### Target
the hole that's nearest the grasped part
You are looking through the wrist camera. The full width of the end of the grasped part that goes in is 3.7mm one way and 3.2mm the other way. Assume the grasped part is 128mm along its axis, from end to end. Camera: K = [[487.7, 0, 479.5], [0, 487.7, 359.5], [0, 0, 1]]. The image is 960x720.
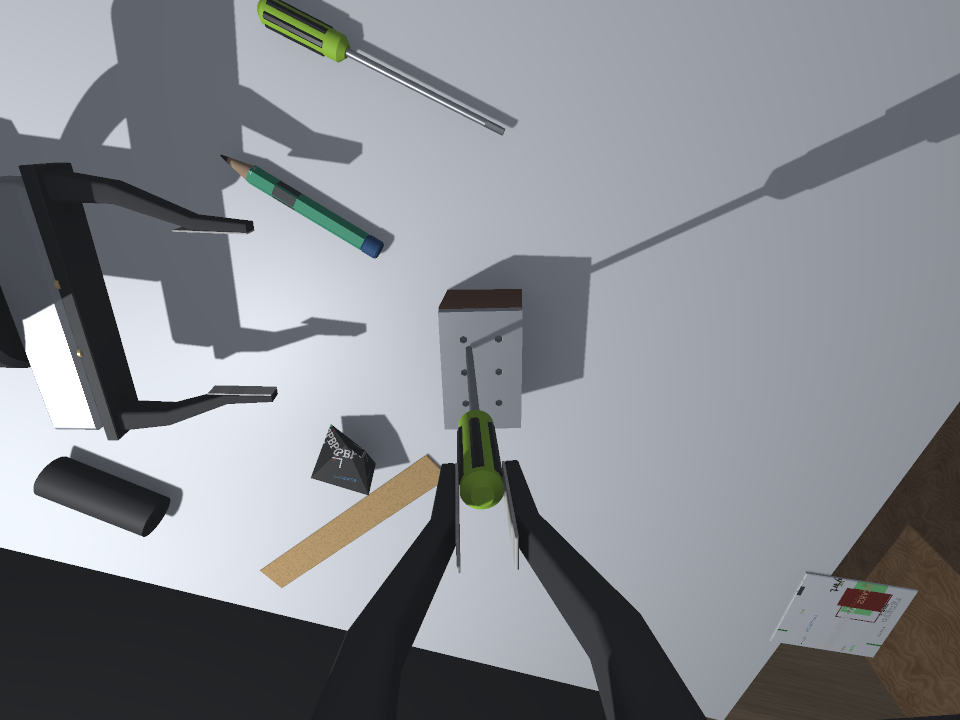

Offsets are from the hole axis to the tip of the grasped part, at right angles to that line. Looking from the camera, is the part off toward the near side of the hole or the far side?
Far side
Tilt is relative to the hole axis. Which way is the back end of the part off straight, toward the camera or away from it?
Toward the camera, by 4°.
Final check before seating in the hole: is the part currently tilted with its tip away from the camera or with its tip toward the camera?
It is tilted with its tip 4° away from the camera.
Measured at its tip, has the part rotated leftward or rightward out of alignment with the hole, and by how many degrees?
Leftward, 2°
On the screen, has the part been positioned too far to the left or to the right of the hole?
It has been positioned too far to the right.
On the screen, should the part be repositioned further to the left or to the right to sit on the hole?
It should be repositioned further to the left.
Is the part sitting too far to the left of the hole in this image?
No
